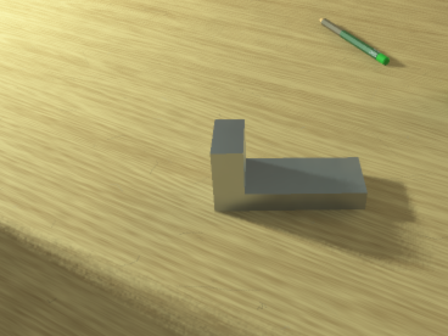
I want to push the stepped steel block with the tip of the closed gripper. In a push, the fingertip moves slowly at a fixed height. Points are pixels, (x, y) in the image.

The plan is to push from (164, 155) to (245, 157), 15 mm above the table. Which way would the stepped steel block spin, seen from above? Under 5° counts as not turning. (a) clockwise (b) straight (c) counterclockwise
a
